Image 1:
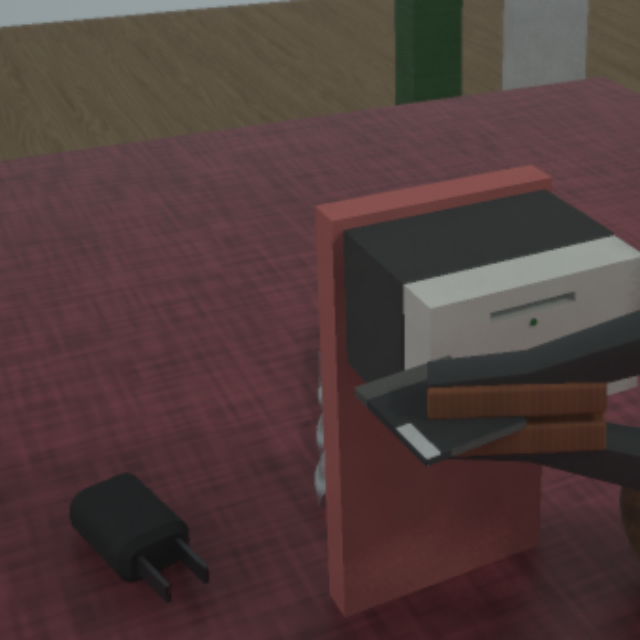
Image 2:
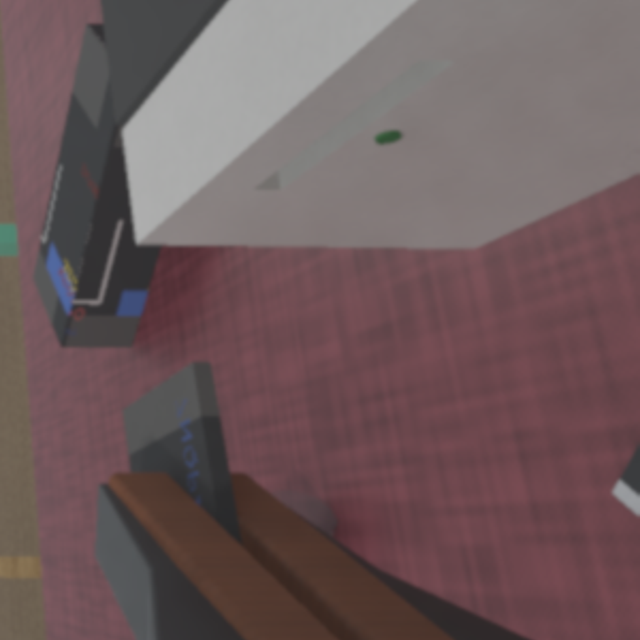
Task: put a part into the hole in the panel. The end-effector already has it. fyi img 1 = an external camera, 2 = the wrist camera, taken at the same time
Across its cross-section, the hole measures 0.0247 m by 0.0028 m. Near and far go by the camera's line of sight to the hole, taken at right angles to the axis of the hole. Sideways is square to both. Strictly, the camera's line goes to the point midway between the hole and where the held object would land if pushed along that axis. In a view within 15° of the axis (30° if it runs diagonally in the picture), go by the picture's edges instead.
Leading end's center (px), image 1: (402, 374)
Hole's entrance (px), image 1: (533, 306)
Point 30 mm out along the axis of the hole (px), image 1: (600, 359)
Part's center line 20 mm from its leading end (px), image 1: (448, 415)
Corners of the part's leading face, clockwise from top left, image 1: (354, 387), (449, 354), (449, 362), (354, 395)
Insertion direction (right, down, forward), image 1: [-0.53, -0.31, 0.79]
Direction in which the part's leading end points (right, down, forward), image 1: [-0.58, -0.31, 0.76]
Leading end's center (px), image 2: (162, 387)
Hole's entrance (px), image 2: (339, 134)
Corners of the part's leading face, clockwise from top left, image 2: (122, 408), (192, 361), (210, 361), (137, 408)
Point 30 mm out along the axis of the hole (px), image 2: (414, 493)
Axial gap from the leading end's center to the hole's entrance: 14 mm
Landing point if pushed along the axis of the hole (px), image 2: (148, 280)
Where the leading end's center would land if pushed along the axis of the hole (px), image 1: (377, 348)
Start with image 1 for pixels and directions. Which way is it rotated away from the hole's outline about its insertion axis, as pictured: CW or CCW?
CCW
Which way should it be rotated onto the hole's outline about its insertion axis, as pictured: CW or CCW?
CW
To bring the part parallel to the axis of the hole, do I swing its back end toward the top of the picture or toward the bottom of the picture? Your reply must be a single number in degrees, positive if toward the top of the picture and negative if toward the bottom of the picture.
-2.2
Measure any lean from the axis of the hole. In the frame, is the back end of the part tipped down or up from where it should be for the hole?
up
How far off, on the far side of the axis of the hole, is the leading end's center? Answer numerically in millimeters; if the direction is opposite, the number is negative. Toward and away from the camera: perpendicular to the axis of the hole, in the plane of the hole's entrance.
-28
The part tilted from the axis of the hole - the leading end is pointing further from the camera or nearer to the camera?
Nearer
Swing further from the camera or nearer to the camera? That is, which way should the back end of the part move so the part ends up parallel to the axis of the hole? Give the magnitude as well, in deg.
1.9 deg nearer
